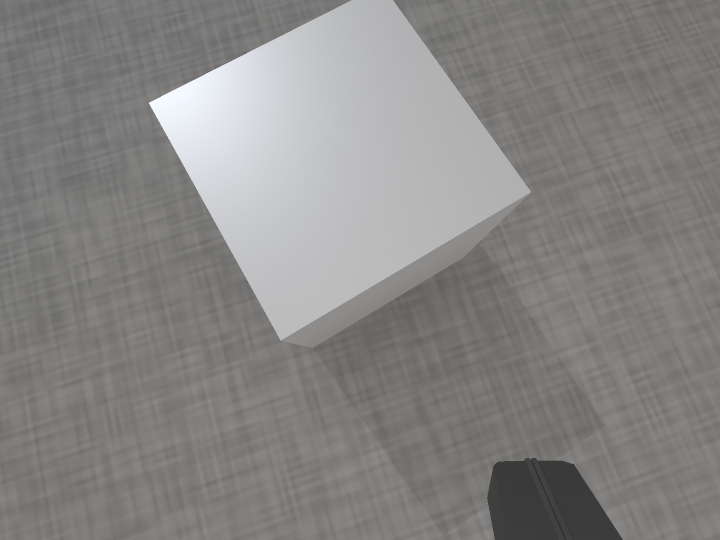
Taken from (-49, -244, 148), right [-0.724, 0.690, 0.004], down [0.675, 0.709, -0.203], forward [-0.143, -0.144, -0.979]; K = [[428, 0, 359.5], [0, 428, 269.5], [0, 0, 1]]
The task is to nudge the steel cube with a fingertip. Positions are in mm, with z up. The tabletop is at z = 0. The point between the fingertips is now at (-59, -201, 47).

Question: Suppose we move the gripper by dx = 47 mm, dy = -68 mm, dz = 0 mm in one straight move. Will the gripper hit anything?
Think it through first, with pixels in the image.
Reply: Path of the gripper's tip: (526, 473) to (163, 395)
Height above the table: 47 mm to 47 mm
Nothing is in the way.
Answer: No.
